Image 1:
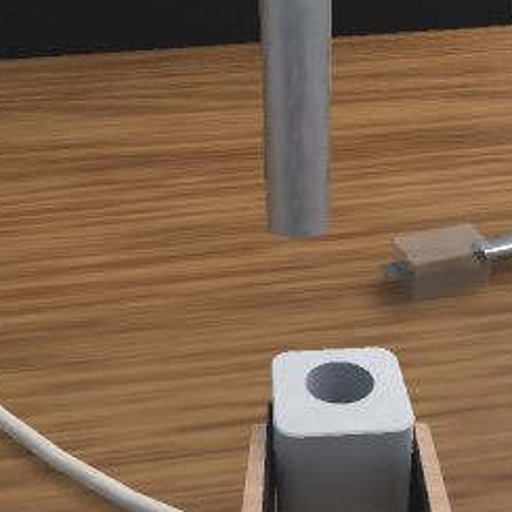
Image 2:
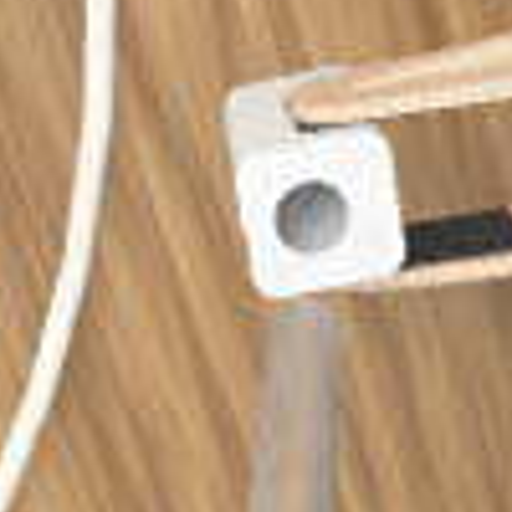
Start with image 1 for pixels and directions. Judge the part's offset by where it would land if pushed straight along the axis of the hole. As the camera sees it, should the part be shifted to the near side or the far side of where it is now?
the near side
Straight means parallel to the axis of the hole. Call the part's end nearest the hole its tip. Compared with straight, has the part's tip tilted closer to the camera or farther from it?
Closer to the camera.
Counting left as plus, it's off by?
6 mm
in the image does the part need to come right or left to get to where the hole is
right
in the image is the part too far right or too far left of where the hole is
too far left
